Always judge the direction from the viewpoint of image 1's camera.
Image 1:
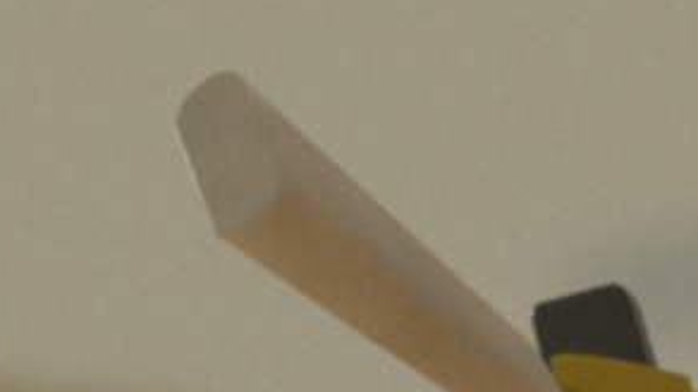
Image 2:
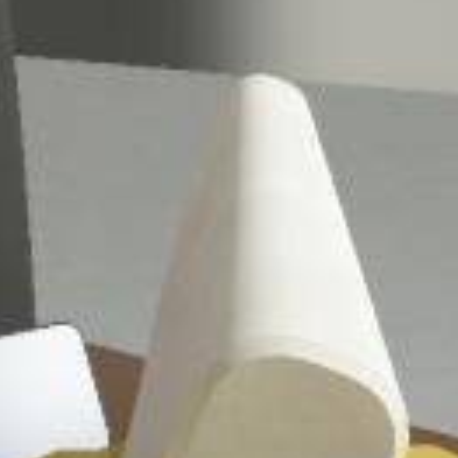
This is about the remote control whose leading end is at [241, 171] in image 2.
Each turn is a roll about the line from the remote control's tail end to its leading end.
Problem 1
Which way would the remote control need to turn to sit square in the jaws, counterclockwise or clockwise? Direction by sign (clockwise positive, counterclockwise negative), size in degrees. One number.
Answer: 23

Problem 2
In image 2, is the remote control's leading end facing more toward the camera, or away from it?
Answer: Away
